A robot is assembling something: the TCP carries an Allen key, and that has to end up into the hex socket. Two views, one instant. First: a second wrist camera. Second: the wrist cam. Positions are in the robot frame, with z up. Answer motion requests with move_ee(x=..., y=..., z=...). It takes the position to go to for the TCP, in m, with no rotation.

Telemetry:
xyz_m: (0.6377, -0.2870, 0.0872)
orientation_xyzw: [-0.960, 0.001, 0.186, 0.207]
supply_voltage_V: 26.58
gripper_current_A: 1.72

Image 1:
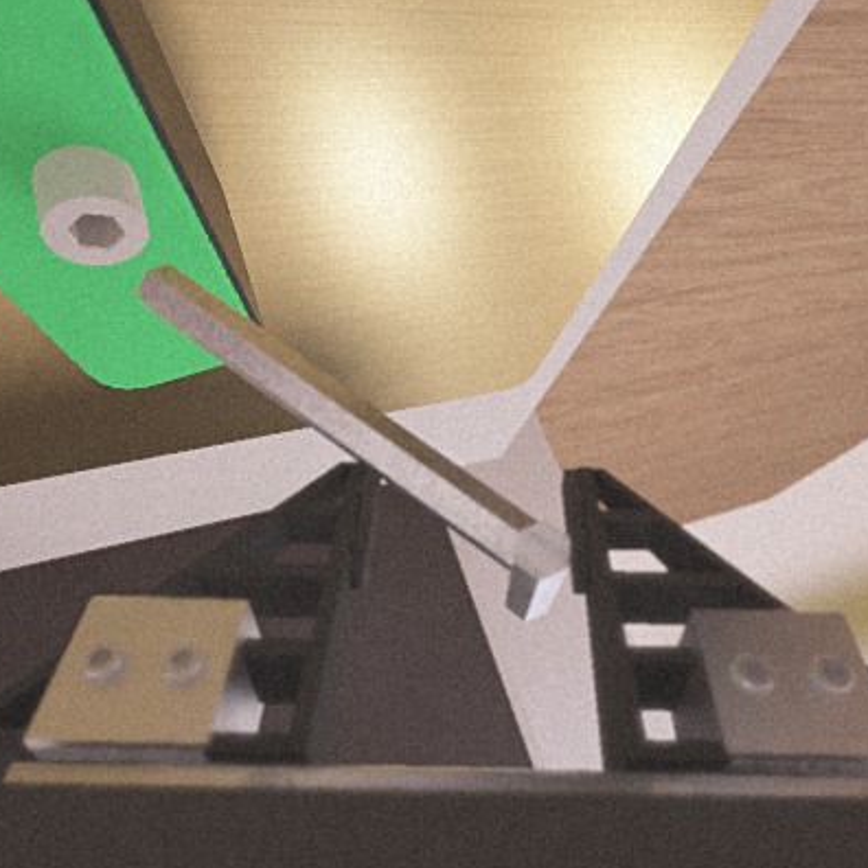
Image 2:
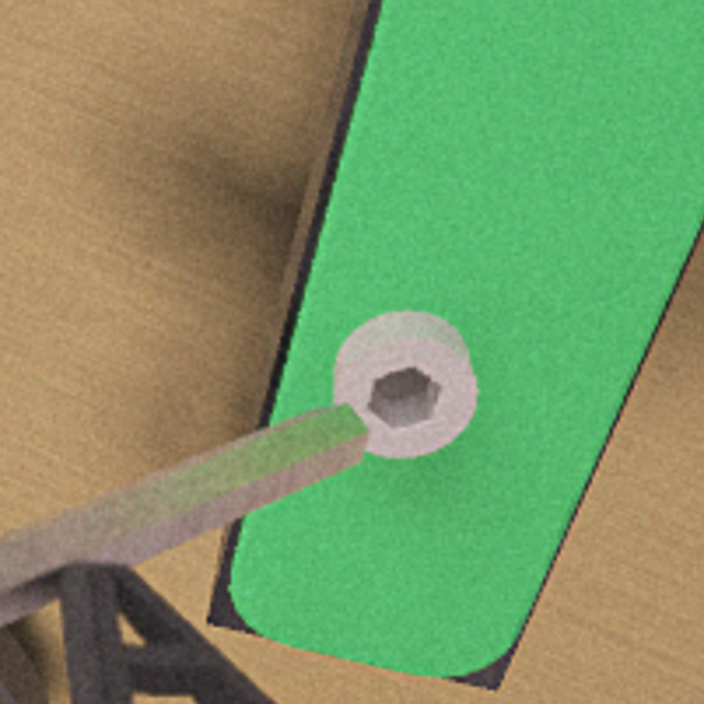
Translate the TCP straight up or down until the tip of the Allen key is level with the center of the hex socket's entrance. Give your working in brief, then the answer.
Now at (0.6377, -0.2870, 0.0872)
Move by (0.0000, 0.0000, -0.0138)
x: 0.6377 + 0.0000 = 0.6377
y: -0.2870 + 0.0000 = -0.2870
z: 0.0872 - 0.0138 = 0.0734
=> move_ee(x=0.6377, y=-0.2870, z=0.0734)
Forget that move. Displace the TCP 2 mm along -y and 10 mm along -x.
move_ee(x=0.6277, y=-0.2890, z=0.0872)
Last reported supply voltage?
26.58 V
